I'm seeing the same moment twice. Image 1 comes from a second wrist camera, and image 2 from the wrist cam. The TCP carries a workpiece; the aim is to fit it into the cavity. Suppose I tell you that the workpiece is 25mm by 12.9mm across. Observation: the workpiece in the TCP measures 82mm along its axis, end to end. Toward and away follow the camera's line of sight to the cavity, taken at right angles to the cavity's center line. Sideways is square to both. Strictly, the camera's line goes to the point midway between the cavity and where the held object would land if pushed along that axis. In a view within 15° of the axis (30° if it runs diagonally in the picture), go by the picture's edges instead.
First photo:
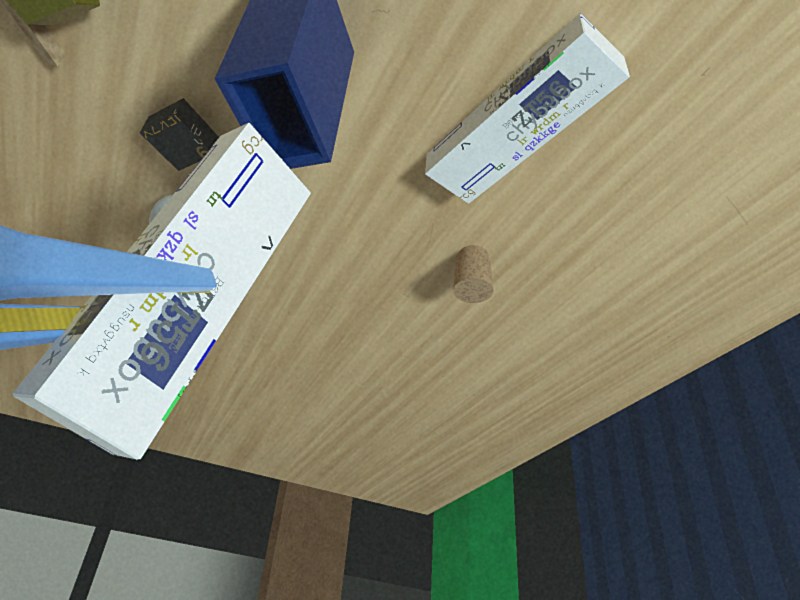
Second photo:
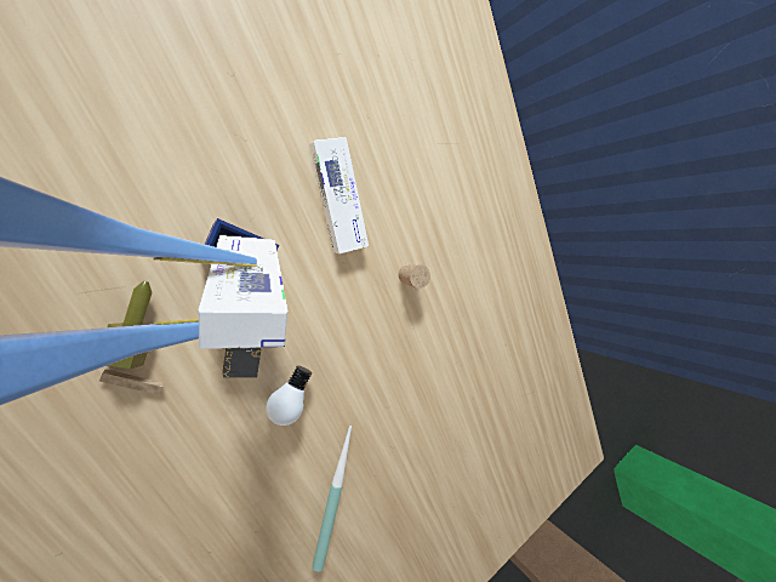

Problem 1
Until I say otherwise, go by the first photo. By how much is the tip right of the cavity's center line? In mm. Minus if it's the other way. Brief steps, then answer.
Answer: Tip at (267, 163), cavity at (276, 122)
Gap along the axis ≈ 17.9 mm
Pushed straight in, it lands at (279, 124)
Its miss has a component of 3.9 px right
Scale that way ≈ 3.55 px/mm
Offset = 3.9 / 3.55 = 1.1 mm
Answer: 1.1
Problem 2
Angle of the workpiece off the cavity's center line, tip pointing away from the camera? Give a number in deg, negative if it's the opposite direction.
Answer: -11
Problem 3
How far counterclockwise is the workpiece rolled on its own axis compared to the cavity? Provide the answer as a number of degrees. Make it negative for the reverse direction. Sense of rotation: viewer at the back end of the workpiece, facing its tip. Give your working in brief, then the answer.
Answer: Across its tip, its midline runs from (236, 129) to (295, 195)
Matched to the cavity, that would run from (247, 127) to (284, 196)
So it's rolled about 21° counterclockwise
Answer: 21
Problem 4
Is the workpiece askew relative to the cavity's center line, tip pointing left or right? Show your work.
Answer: Tip at (267, 163)
50 mm back along its center line: (164, 306)
If it were straight, that would be at (222, 309)
The difference has a component of 57.3 px left
At about 4.6 px/mm, that's 57.3 / 4.6 = 12.5 mm
Its back end leans asin(12.5 / 50) = 14° that way, so its tip points right
Answer: right
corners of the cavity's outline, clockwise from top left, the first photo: (230, 86), (281, 76), (317, 155), (271, 163)
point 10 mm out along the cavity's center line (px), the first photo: (269, 144)
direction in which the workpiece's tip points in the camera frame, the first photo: [0.37, -0.78, 0.51]
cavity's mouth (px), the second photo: (241, 250)
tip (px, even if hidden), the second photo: (247, 250)
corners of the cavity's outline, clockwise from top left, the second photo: (221, 226), (271, 248), (260, 273), (209, 253)
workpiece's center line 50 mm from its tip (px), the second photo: (245, 289)
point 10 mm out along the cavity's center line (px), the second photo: (243, 251)
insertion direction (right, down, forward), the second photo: [-0.46, -0.12, 0.88]
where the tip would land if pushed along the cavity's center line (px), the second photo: (243, 249)
